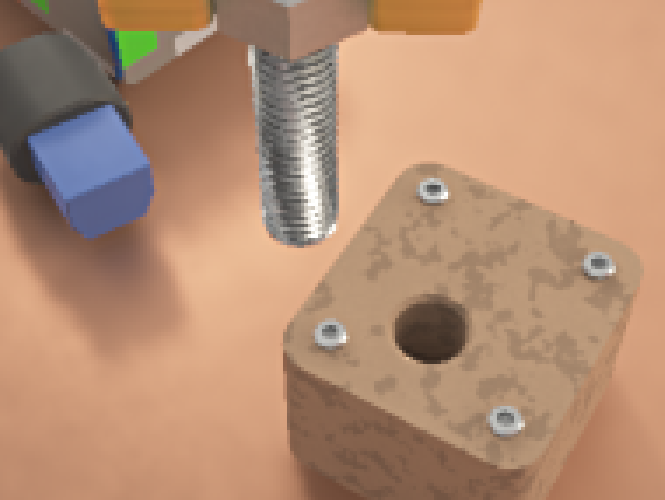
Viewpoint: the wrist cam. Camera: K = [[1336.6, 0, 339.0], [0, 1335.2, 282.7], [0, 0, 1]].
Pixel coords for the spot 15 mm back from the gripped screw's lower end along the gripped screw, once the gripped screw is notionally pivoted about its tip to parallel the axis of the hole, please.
(296, 119)
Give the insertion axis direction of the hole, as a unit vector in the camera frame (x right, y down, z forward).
[0.00, 0.59, 0.81]
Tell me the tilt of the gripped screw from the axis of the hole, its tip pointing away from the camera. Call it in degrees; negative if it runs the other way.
0
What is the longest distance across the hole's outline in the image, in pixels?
75
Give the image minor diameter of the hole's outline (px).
62
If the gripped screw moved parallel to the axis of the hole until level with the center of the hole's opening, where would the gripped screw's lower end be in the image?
(306, 366)
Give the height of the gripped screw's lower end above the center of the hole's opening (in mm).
28.4
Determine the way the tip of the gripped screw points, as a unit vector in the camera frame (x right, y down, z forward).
[0.00, 0.59, 0.81]
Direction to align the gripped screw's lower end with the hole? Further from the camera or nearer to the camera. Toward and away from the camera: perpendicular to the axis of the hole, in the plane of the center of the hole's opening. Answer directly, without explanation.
Further
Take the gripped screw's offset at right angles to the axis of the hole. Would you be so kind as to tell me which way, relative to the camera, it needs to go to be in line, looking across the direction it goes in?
Away from the camera
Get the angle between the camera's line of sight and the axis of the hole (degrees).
34
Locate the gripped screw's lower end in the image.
(300, 219)
